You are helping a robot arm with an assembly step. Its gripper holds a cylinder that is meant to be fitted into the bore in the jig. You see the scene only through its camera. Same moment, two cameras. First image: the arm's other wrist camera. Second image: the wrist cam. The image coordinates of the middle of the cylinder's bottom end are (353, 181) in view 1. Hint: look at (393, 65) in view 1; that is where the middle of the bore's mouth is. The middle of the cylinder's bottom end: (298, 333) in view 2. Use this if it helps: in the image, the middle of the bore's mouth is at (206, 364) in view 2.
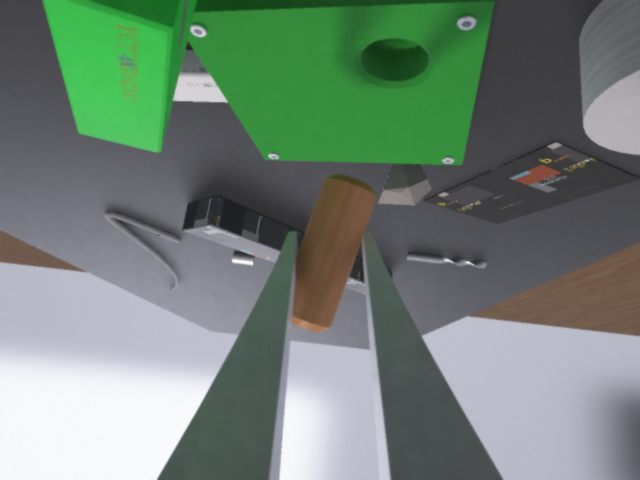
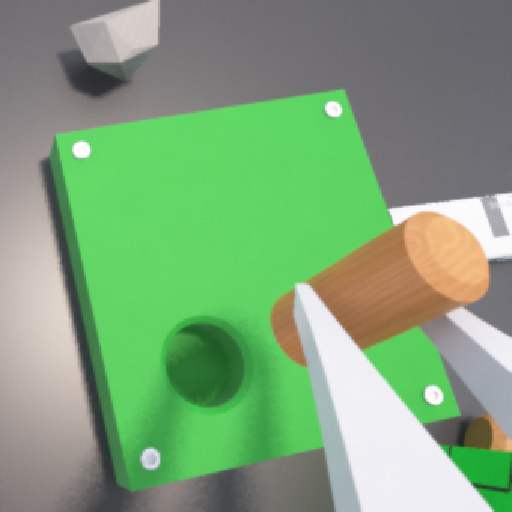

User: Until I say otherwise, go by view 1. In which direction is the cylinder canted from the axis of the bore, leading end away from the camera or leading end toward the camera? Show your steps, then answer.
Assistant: If it were straight, the cylinder would be seen about 67° from end-on
It's seen about 79° from end-on
Its rear end leans 79 - 67 = 12° away from the camera, so its leading end points toward the camera
So: Toward
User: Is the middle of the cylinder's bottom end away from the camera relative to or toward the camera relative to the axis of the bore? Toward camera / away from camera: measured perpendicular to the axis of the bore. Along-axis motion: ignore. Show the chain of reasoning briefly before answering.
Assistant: View 1: leading end at (353, 181), bore at (393, 65)
View 2: leading end at (298, 333), bore at (206, 364)
Let g be the gap along the axis, d the offset away from view 1's camera, and s the offset to the right in view 1
s ≈ -8.0 mm
In view 1 it looks 29.3 mm out along the axis: 0.8 g + 0.6 d + 0.02 s = 29.3
In view 2 it looks -2.5 mm across the axis (down is positive): -0.99 d - 0.11 s = -2.5
Solving: g = 34.3 mm, d = 3.4 mm
So: Away
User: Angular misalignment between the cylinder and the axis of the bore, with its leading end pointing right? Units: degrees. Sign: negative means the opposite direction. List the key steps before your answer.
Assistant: Leading end at (353, 181)
30 mm back along its center line: (314, 289)
If it were straight, that would be at (341, 294)
The difference has a component of 28.7 px left
At about 3.96 px/mm, that's 28.7 / 3.96 = 7.2 mm
Its rear end leans asin(7.2 / 30) = 14° that way, so its leading end points right
So: 14
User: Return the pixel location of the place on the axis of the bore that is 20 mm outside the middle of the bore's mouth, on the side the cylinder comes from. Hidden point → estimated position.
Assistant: (388, 129)
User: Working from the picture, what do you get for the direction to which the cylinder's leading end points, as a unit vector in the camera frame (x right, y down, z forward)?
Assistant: [0.34, -0.94, 0.07]
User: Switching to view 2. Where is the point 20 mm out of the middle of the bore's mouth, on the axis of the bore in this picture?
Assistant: (235, 358)
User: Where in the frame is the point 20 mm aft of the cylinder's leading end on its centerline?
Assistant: (368, 296)
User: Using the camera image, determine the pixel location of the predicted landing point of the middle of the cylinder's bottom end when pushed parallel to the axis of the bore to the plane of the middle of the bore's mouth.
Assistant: (238, 346)
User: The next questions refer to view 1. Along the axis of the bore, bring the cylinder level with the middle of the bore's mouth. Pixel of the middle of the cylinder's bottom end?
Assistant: (364, 71)
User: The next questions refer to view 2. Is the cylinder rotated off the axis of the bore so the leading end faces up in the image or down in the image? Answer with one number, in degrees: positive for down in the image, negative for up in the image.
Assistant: 10
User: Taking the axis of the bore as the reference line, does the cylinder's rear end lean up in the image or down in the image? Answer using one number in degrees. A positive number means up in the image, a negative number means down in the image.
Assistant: 10
